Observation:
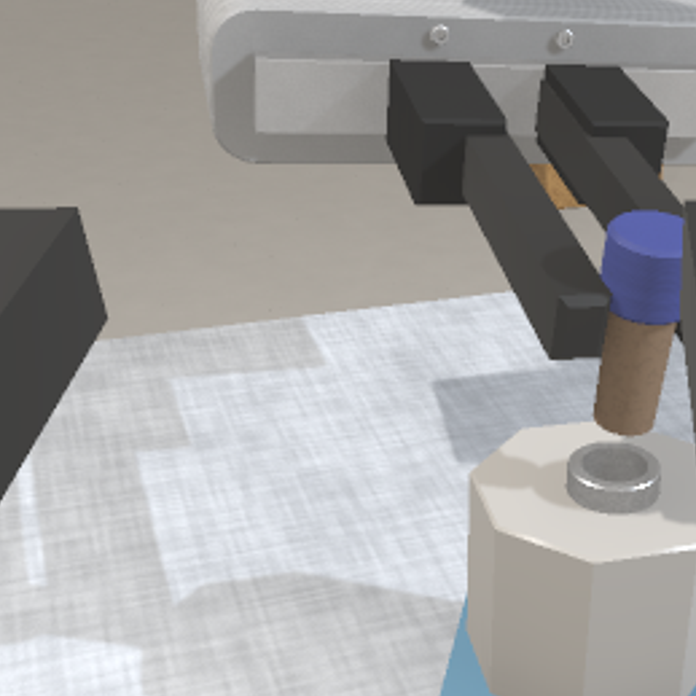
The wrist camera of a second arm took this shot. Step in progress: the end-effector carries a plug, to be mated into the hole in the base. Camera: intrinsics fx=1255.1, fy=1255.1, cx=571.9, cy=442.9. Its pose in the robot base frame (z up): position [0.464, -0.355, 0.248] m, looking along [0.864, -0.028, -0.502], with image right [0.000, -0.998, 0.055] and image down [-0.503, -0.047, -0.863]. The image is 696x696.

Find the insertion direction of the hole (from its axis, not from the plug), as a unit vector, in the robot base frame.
[0.00, 0.00, -1.00]
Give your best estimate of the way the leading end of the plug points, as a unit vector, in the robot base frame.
[0.08, 0.07, -0.99]
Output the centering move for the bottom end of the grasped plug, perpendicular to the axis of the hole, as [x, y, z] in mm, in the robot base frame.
[0.0, 1.1, 0.0]
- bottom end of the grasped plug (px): (623, 418)
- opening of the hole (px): (614, 464)
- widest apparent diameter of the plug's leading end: 62 px
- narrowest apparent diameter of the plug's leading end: 33 px
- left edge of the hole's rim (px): (581, 461)
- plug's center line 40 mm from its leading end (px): (655, 246)
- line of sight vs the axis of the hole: 59 deg
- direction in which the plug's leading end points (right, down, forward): [-0.13, 0.81, 0.57]
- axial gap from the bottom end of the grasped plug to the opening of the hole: 11.3 mm
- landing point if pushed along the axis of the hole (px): (619, 464)
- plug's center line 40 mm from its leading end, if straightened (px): (639, 238)
